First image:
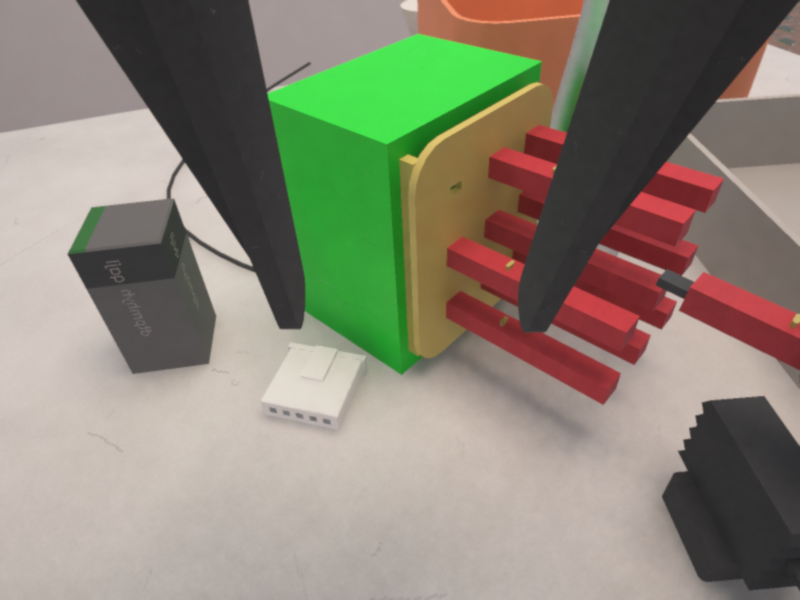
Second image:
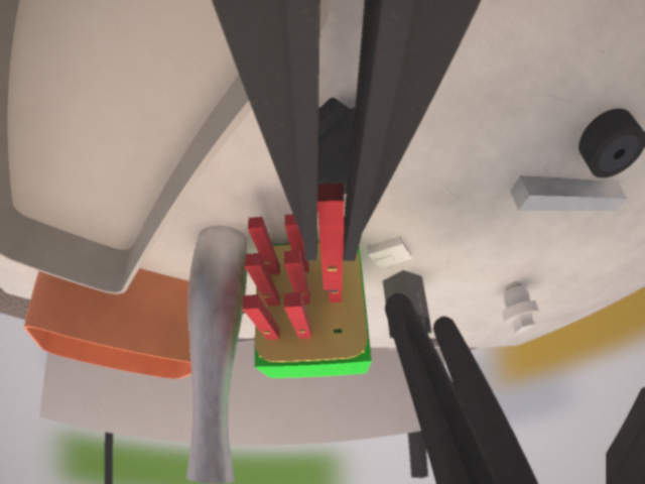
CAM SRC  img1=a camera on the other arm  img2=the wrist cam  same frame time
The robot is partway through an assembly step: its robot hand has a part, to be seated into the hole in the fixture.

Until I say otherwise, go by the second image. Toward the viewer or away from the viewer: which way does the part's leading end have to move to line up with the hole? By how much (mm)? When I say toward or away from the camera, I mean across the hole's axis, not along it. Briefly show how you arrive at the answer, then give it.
The second image: tip at (332, 289), hole at (337, 330)
The first image: tip at (661, 277), hole at (455, 188)
Let g be the gap along the axis, d the offset away from the second image's camera, and s the offset to the right in the second image
s ≈ -1.0 mm
In the second image it looks 16.5 mm out along the axis: 0.27 g + 0.96 d + 0.01 s = 16.5
In the first image it looks 46.2 mm out along the axis: 0.85 g + 0.31 d - 0.42 s = 46.2
Solving: g = 53.0 mm, d = 2.3 mm
Final answer: 2.3 mm toward

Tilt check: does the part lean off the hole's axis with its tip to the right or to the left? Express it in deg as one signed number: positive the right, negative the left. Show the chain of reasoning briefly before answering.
Tip at (332, 289)
50 mm back along its center line: (330, 209)
If it were straight, that would be at (327, 217)
The difference has a component of 3.9 px to the right
At about 3.69 px/mm, that's 3.9 / 3.69 = 1.1 mm
Its tail end leans asin(1.1 / 50) = 1° that way, so its tip points to the left
Final answer: -1

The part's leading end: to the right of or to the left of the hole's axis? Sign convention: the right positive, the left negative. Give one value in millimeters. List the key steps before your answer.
Tip at (332, 289), hole at (337, 330)
Gap along the axis ≈ 52.8 mm
Pushed straight in, it lands at (335, 326)
Its miss has a component of 1.8 px to the left
Scale that way ≈ 1.85 px/mm
Offset = 1.8 / 1.85 = 1.0 mm
Final answer: -1.0

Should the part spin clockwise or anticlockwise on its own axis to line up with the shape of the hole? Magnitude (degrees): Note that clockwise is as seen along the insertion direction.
3 deg anticlockwise

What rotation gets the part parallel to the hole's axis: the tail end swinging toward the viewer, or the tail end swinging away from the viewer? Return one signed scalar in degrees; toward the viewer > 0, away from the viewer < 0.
3

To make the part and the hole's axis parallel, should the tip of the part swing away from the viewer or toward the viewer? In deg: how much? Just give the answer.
3 deg away

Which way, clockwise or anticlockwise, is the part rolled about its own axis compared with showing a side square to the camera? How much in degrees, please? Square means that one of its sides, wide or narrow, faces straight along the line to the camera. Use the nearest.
Can't tell exactly from this view: somewhere between 28 deg clockwise and 5 deg anticlockwise. I'd look again from closer, or from another side.
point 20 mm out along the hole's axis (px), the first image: (523, 215)
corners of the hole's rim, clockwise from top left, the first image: (450, 187), (461, 180), (461, 189), (450, 197)
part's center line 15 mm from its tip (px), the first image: (735, 312)
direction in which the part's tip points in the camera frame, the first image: [-0.73, -0.47, 0.50]
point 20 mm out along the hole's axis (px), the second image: (337, 319)
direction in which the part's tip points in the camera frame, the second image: [0.04, 0.56, 0.83]
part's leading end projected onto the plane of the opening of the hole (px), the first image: (458, 195)

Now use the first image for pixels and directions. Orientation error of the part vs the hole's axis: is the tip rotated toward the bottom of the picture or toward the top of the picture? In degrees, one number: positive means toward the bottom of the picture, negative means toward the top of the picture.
-3
